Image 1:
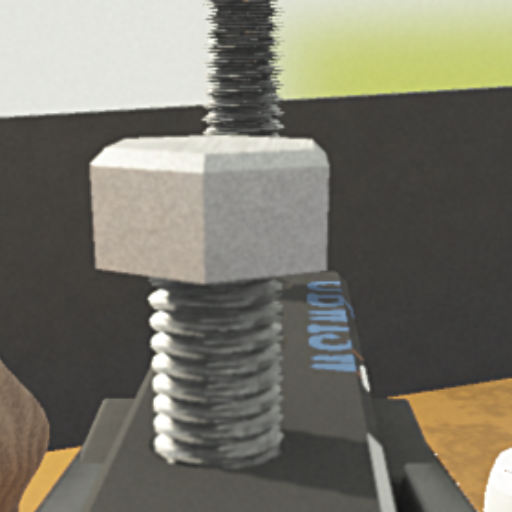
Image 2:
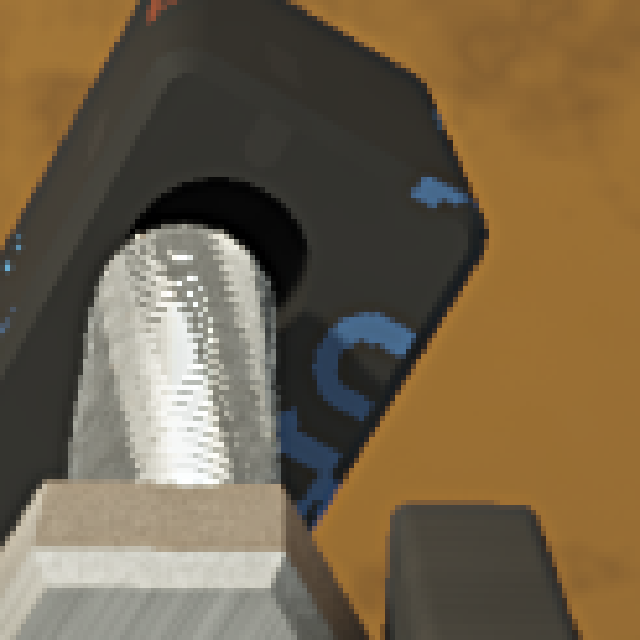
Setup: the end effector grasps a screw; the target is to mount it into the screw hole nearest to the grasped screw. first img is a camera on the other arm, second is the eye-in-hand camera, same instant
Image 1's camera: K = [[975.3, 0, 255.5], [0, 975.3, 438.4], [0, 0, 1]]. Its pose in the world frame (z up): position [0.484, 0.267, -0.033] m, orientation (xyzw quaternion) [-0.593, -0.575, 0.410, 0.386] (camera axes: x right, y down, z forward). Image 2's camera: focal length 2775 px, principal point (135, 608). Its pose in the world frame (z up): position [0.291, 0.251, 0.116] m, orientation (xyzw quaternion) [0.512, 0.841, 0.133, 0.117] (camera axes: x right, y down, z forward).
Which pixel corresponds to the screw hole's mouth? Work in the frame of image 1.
(251, 284)
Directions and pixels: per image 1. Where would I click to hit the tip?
(243, 260)
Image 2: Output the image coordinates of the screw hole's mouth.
(215, 271)
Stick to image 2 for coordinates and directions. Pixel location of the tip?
(183, 308)
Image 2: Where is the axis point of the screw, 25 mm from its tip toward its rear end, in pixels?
(175, 437)
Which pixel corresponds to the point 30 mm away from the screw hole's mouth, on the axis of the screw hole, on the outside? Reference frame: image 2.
(220, 401)
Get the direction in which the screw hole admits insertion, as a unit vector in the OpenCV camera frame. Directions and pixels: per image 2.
[0.02, -0.36, 0.93]
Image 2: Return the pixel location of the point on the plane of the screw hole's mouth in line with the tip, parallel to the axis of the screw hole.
(183, 292)
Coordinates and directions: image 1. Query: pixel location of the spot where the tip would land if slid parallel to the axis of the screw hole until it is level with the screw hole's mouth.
(243, 287)
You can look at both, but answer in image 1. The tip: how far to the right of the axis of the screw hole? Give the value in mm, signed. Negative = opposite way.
-1.3
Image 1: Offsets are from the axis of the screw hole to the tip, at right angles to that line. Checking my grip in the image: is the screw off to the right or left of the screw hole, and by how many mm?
Left, 1.3 mm
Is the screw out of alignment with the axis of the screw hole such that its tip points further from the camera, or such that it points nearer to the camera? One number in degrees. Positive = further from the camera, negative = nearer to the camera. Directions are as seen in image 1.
2
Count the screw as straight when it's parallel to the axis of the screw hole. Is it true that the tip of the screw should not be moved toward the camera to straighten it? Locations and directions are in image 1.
No
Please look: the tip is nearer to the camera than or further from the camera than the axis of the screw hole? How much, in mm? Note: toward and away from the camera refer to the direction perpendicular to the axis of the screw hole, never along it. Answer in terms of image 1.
2.2 mm nearer
